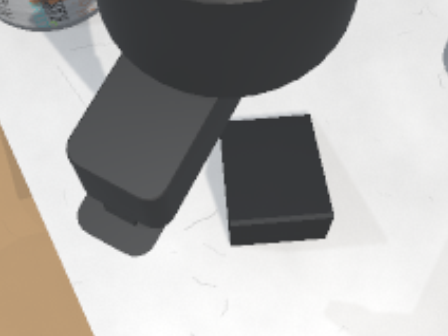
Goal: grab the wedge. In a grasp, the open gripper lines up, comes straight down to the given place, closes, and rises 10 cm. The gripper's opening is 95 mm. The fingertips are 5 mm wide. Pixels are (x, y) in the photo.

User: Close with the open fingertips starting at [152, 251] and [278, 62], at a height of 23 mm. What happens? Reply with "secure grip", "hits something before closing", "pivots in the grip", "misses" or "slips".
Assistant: misses
